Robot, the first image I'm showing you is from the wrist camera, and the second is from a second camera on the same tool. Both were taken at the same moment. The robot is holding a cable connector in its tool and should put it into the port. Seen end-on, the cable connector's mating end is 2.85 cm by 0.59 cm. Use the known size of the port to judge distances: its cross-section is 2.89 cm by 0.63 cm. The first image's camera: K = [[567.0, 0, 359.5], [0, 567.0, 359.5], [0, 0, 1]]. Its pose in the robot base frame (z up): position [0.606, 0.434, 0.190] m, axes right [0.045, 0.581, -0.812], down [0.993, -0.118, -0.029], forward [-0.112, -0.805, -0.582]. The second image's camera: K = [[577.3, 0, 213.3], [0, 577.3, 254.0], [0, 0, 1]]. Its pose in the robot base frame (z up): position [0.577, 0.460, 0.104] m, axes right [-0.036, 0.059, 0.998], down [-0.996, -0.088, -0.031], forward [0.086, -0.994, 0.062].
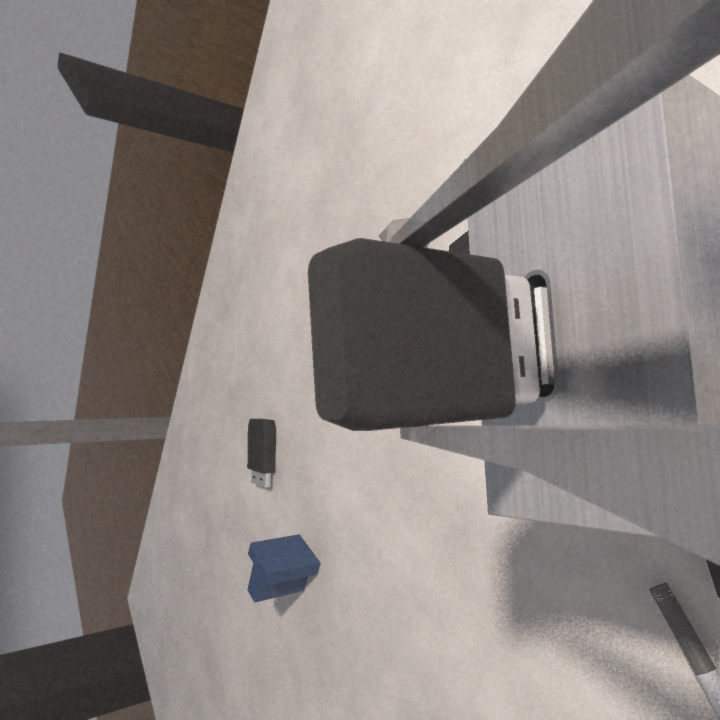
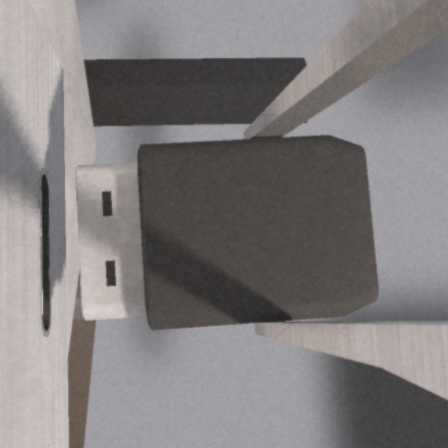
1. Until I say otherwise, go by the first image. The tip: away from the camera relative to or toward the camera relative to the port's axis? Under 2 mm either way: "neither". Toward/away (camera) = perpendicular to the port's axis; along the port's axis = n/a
neither
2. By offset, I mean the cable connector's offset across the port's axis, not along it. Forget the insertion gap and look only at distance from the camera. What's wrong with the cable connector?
Too close to the camera.
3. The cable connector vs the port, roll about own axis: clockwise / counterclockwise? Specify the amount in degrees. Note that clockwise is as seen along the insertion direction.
clockwise, 0.6°
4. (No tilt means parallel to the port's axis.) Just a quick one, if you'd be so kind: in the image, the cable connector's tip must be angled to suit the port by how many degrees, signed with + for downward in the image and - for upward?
+1.9°
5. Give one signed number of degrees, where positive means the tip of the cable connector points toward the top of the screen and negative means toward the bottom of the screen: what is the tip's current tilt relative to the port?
1.9
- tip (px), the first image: [524, 339]
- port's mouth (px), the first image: [539, 335]
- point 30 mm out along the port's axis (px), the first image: [445, 327]
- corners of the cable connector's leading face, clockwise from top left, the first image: [508, 281], [529, 275], [541, 401], [519, 402]
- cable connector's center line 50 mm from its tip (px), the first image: [339, 334]
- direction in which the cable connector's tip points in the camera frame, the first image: [0.81, 0.00, 0.59]
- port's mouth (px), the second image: [45, 251]
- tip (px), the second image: [81, 242]
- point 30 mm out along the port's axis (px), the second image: [208, 247]
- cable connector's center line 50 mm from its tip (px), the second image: [349, 225]
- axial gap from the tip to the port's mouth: 7 mm
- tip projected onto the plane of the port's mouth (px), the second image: [44, 243]
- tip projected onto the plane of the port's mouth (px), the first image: [542, 341]
